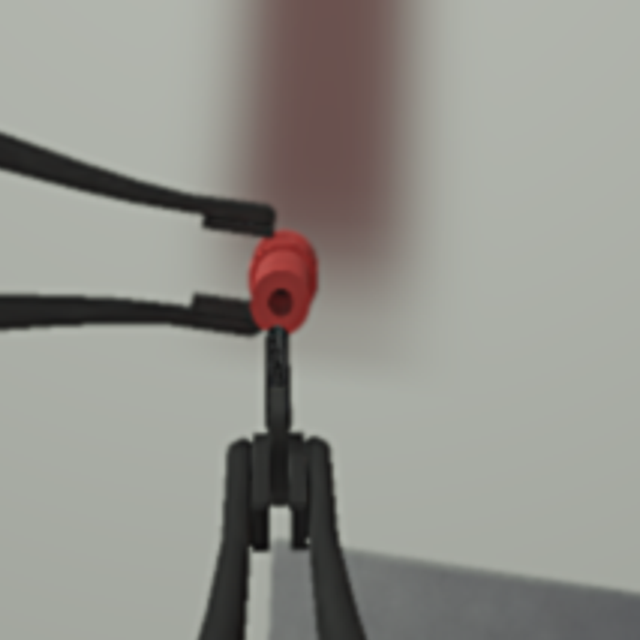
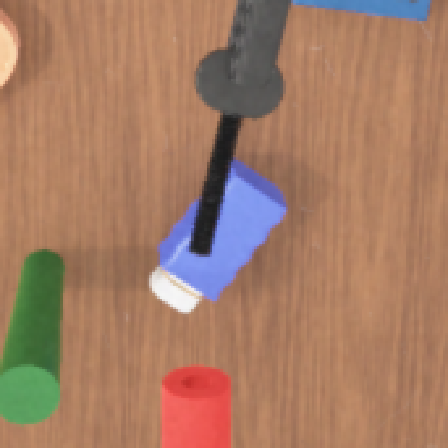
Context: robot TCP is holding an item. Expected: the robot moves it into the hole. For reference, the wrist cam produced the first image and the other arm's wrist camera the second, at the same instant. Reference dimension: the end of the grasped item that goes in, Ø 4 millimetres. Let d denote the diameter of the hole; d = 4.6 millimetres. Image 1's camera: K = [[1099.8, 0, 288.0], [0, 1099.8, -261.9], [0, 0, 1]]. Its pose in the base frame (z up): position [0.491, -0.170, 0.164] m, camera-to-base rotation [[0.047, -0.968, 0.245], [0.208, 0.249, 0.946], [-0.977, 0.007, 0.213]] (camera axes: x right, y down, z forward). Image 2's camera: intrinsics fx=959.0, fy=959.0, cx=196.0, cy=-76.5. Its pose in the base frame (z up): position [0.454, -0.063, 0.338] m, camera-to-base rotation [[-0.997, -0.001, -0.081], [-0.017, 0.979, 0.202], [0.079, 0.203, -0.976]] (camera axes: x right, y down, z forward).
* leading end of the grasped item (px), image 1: [277, 336]
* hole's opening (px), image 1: [280, 302]
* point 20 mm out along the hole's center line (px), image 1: [277, 334]
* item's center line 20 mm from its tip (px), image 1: [278, 414]
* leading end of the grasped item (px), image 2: [198, 252]
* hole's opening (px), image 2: [196, 381]
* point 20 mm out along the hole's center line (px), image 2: [197, 253]
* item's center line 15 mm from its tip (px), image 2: [221, 157]
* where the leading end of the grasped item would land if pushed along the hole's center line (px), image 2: [198, 381]
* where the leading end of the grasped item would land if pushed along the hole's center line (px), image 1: [280, 304]

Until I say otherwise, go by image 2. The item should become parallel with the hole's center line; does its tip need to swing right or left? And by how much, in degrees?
13.7° right

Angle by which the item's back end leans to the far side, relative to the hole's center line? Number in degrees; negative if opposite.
4.0
